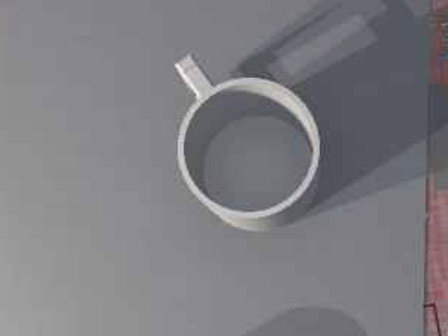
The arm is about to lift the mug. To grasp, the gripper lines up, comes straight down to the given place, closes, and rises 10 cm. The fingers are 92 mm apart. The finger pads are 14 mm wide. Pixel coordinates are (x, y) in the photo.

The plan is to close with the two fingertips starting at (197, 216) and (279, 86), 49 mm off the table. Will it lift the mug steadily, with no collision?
Yes.
